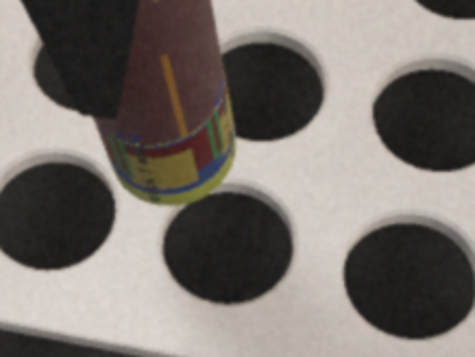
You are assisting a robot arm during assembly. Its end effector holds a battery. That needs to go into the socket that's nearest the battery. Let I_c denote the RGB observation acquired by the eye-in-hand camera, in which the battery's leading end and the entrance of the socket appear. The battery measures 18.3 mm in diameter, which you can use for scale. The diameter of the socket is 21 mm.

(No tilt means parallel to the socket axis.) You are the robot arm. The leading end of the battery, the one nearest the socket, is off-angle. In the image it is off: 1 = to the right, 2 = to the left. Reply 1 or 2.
1
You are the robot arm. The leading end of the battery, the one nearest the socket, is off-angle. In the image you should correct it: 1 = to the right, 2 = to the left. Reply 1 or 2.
2
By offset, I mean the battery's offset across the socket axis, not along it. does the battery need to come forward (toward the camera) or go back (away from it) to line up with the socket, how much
forward, 5.5 mm
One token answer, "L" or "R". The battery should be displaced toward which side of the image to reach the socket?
R
